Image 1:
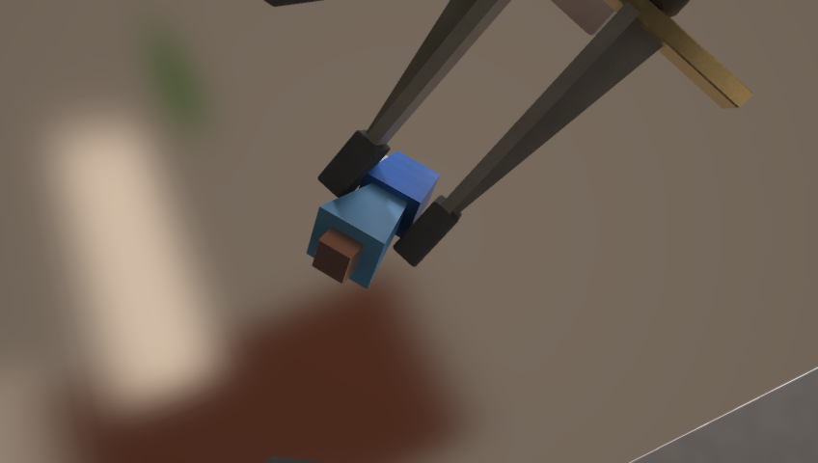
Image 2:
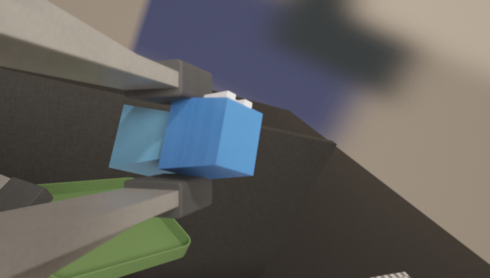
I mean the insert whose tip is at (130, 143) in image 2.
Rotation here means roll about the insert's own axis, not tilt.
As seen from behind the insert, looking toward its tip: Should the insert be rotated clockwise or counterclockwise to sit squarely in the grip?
Counterclockwise
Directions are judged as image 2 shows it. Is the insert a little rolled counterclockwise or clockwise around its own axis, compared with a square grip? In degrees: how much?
15 degrees clockwise
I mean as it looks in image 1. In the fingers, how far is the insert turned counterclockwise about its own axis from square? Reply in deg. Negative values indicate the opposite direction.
15
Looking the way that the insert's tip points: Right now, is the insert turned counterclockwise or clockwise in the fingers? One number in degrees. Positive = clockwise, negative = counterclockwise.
15
